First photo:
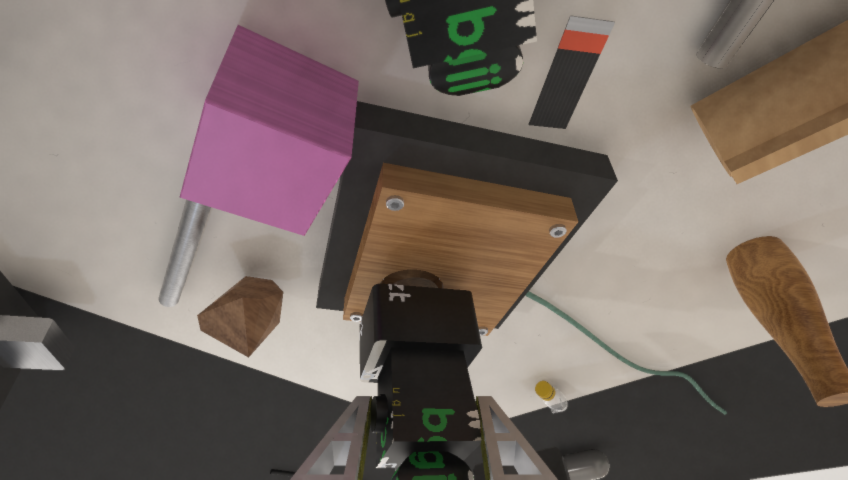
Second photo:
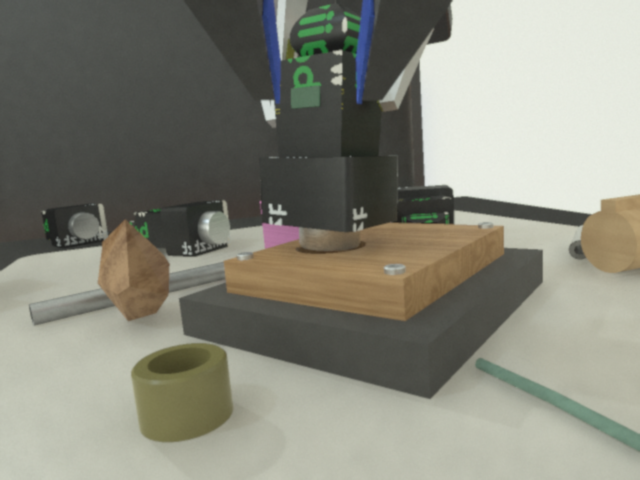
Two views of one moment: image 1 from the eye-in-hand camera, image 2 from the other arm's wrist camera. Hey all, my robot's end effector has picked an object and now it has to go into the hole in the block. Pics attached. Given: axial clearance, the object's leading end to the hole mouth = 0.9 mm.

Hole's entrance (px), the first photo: [411, 288]
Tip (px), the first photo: [412, 292]
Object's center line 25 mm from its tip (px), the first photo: [417, 346]
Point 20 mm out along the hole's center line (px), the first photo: [412, 330]
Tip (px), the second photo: [329, 244]
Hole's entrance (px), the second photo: [330, 246]
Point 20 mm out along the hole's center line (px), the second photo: [326, 193]
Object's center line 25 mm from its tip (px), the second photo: [329, 177]
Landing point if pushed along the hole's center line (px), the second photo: [329, 247]
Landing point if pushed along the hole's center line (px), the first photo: [412, 290]
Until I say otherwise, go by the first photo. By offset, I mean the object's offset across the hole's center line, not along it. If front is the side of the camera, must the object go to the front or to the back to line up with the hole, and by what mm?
To the front, 2 mm.
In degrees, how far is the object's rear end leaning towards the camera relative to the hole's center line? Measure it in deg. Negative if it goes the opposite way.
1
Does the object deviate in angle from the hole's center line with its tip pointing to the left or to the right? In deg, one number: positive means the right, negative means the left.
-4
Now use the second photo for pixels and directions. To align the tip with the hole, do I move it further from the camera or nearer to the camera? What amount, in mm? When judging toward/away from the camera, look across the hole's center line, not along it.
Further, 2 mm
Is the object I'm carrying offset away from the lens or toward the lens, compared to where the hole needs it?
It's offset toward the lens.
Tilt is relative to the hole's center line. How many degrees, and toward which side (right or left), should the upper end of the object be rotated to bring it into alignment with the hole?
4° to the left
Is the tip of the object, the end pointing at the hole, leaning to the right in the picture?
No
